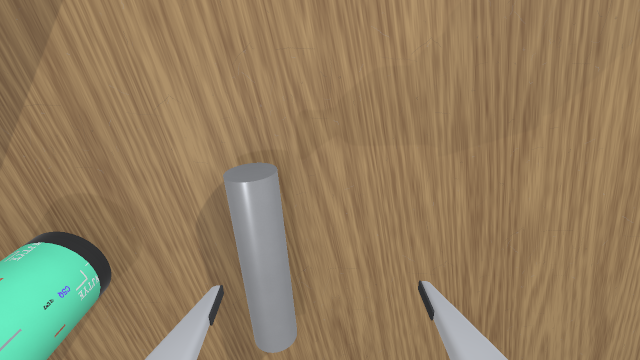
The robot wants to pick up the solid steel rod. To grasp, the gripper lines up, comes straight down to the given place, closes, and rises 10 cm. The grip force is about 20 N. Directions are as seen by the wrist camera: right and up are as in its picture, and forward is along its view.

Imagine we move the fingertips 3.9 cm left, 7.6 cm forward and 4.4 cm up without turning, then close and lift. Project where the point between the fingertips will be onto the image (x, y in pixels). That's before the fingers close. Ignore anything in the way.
(262, 184)

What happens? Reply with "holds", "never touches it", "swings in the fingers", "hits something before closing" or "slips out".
swings in the fingers

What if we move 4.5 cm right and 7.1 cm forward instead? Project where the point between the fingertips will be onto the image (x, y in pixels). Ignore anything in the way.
(389, 251)

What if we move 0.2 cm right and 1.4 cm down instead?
(326, 318)

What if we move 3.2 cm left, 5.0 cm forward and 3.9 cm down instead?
(267, 324)

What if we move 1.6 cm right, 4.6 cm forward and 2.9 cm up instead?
(349, 212)
